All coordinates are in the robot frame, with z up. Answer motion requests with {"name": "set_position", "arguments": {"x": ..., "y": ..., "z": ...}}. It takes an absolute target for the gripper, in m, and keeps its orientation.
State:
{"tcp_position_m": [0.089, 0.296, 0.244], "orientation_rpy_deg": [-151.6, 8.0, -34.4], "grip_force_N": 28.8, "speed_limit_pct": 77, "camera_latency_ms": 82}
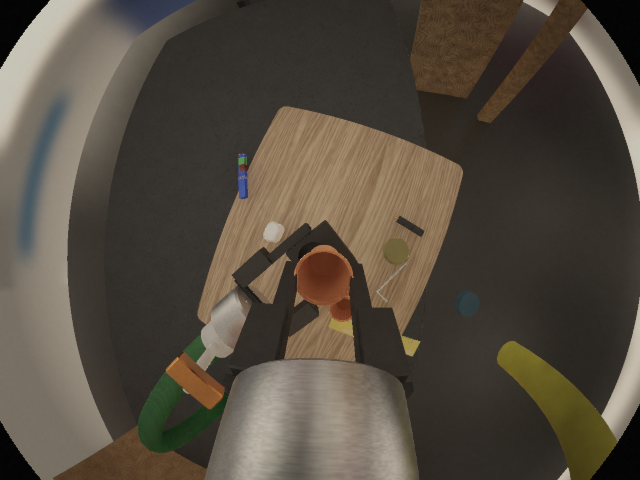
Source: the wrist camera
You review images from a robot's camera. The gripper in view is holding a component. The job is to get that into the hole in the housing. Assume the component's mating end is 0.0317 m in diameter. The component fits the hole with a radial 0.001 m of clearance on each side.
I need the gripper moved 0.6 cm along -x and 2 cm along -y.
{"name": "set_position", "arguments": {"x": 0.083, "y": 0.276, "z": 0.244}}
